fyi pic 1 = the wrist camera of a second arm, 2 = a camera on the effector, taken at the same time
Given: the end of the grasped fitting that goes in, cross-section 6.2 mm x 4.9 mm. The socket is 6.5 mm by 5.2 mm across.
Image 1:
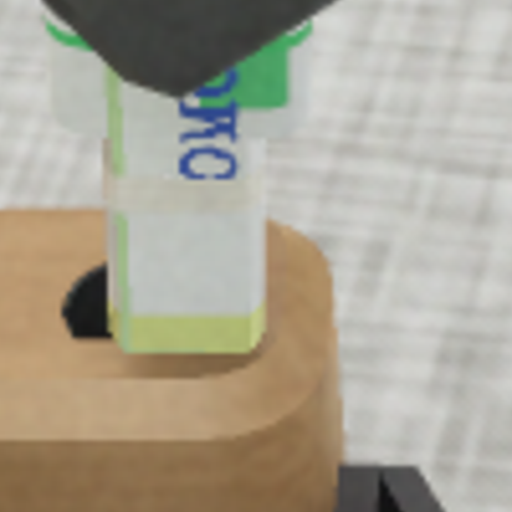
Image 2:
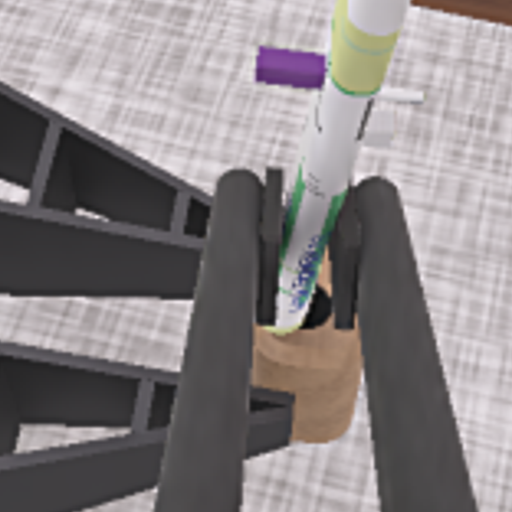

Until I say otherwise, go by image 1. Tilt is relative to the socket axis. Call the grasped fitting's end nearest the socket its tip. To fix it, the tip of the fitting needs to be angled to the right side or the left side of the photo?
It needs to be angled to the right side.

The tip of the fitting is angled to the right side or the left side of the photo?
It is angled to the left side.

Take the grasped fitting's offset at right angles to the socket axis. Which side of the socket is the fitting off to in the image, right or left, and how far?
Right, 1.5 mm

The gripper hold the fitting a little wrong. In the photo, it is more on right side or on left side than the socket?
Right side

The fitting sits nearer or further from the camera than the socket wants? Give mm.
Nearer, 3.3 mm.

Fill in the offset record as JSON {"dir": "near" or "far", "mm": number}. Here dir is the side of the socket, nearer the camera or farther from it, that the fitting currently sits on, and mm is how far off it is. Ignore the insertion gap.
{"dir": "near", "mm": 3.3}

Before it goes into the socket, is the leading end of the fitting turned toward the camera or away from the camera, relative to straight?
toward

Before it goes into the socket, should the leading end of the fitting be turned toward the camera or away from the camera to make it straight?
away
